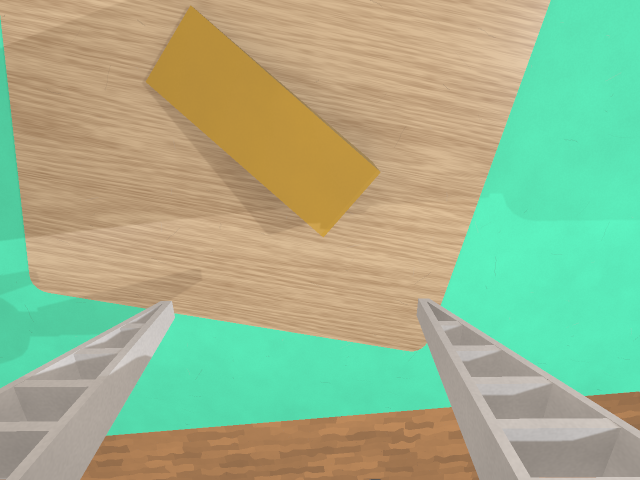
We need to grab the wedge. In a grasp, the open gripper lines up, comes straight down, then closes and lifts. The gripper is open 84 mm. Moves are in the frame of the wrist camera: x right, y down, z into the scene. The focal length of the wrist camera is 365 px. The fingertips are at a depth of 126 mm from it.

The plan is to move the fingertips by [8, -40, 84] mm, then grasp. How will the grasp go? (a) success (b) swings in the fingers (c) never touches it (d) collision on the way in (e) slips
e

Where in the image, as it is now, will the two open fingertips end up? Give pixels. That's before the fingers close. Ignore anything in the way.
[246, 211] and [392, 209]

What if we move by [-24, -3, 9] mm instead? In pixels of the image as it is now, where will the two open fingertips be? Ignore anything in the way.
[118, 297] and [345, 295]

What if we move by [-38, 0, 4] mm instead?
[69, 307] and [306, 305]
